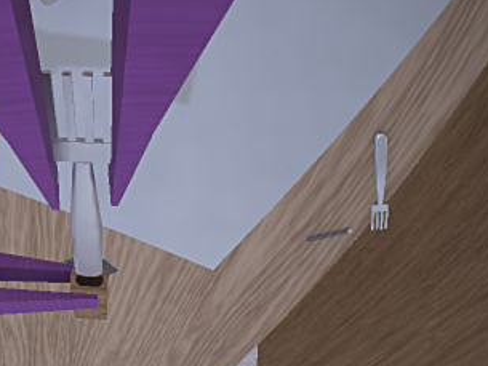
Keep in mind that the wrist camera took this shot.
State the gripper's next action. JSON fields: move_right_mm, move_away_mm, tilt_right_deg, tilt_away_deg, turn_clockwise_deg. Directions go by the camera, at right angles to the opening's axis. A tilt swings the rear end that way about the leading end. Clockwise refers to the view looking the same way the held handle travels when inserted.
{"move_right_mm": 0.0, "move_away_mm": 0.1, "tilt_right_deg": 0, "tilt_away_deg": 0, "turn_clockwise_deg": 0}
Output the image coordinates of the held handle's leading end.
(89, 272)
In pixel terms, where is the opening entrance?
(89, 279)
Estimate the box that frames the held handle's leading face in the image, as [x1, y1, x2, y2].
[81, 269, 97, 276]
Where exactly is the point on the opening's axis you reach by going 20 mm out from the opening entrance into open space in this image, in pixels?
(88, 263)
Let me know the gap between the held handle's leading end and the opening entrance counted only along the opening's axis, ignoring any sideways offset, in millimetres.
9
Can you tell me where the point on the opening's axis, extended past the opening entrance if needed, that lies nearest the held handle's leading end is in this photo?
(89, 272)
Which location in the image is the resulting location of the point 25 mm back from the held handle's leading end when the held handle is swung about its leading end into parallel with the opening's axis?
(87, 250)
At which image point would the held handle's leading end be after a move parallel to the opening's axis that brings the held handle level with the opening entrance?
(89, 279)
